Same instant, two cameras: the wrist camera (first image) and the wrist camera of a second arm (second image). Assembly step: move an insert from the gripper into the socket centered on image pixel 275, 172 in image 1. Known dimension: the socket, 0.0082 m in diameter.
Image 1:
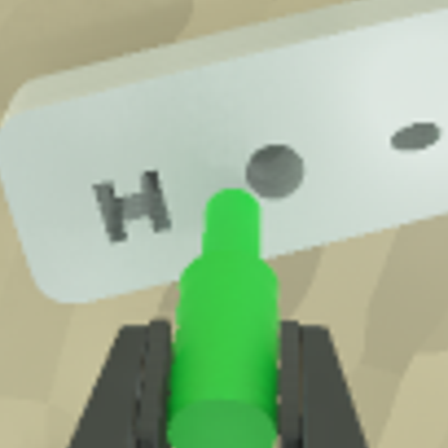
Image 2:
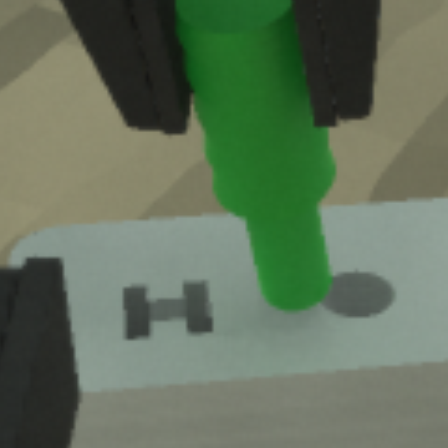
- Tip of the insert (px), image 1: x=233, y=210
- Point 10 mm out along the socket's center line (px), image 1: x=284, y=198
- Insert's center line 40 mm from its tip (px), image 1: x=222, y=430
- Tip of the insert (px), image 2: x=296, y=284
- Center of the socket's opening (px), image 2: x=356, y=294
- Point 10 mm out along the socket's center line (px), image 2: x=358, y=216
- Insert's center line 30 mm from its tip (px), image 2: x=254, y=77
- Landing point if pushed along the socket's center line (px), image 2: x=296, y=313
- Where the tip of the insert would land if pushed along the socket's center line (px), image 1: x=231, y=200

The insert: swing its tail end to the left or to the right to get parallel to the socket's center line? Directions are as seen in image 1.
Right

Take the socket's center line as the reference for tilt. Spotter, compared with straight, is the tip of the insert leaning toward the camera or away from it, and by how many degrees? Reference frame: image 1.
Toward the camera, 12°

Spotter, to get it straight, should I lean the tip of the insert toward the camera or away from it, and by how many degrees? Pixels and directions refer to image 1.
Away from the camera, 12°

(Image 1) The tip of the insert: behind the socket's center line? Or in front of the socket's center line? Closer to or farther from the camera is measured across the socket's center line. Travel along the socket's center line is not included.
Behind

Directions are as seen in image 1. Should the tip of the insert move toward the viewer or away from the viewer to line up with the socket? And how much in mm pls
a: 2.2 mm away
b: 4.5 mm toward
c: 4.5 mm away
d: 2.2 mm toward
d

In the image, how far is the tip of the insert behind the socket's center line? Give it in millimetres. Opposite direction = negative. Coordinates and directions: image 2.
-3.4
